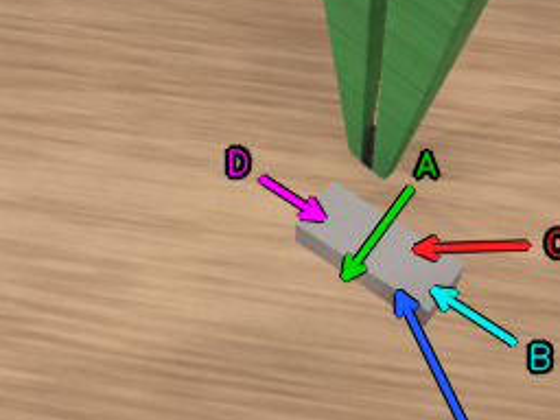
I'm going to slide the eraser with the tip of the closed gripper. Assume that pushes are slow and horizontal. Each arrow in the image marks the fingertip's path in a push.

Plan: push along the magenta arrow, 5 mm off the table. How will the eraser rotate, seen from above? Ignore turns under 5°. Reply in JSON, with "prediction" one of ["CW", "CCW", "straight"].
{"prediction": "straight"}

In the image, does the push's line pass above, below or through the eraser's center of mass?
Through it

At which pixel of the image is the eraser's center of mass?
(377, 252)

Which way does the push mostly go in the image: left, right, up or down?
right

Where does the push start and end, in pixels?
From (262, 179) to (321, 217)
